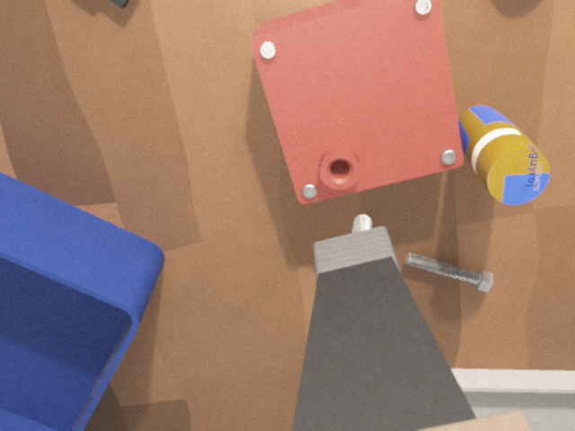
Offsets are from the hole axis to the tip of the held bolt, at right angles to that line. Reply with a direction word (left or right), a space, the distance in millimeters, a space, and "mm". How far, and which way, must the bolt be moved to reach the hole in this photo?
left 5 mm
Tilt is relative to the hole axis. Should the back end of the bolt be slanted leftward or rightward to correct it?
It should be slanted rightward.
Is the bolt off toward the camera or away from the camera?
away from the camera
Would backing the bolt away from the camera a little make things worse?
Yes
